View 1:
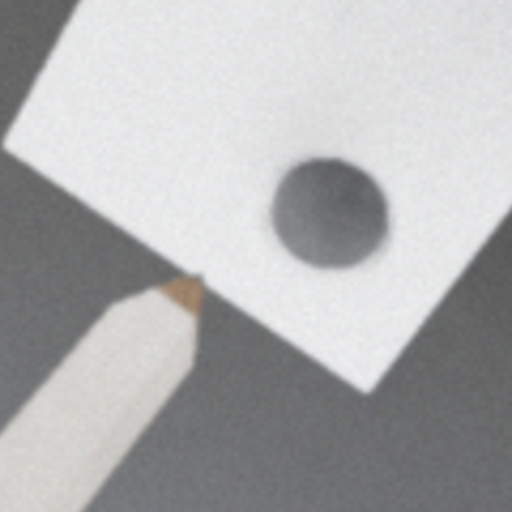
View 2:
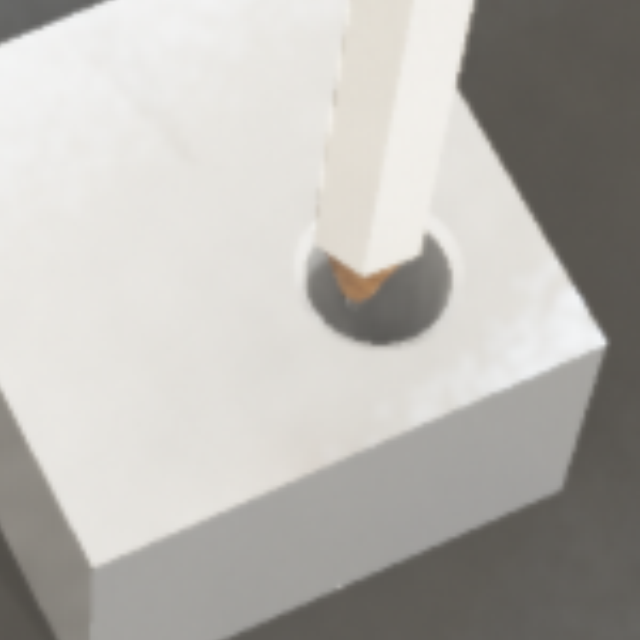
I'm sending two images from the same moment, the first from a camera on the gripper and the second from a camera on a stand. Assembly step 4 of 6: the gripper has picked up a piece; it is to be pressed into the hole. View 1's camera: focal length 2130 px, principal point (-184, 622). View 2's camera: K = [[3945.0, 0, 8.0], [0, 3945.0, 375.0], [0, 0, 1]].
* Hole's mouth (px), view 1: (326, 218)
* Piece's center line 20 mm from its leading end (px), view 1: (129, 363)
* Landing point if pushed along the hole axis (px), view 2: (342, 369)
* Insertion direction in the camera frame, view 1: [0.46, -0.51, 0.73]
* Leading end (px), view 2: (353, 304)
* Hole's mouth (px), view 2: (379, 273)
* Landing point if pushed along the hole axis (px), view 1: (238, 230)
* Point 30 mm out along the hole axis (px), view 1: (229, 345)
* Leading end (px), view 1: (200, 275)
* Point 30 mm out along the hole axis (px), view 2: (412, 89)
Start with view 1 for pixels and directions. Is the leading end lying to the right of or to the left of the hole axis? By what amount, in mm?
Left, 9 mm
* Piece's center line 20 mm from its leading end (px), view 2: (375, 181)
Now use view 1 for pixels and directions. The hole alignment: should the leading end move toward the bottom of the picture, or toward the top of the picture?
Up
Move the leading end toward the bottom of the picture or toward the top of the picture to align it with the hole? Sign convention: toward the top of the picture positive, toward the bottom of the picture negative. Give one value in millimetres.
+3
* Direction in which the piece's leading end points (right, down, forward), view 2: [0.00, 0.43, 0.91]
